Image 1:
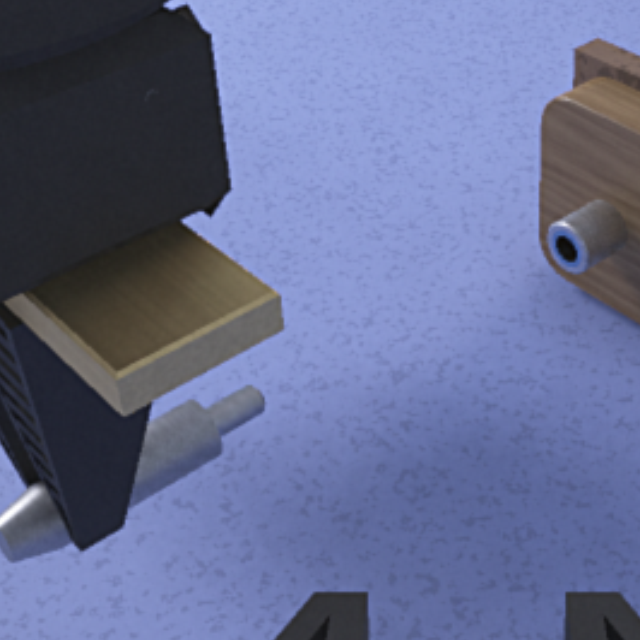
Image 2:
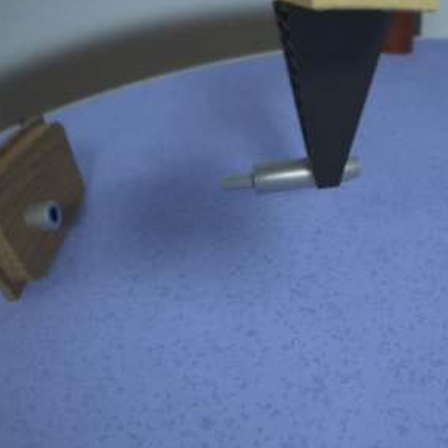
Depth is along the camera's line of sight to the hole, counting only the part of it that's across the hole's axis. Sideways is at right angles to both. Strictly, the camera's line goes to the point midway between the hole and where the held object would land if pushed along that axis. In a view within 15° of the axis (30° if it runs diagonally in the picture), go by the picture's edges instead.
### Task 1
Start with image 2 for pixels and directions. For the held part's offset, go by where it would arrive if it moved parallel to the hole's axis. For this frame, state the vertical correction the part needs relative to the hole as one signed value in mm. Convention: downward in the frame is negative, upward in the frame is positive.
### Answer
-1.3 mm

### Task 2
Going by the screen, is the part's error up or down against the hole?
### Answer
The error is up on the screen.

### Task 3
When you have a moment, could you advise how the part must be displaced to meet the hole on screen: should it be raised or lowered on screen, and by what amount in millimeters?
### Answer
Lowered, 1.3 mm

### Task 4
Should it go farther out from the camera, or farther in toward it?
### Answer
Farther out from the camera, 4.6 mm.
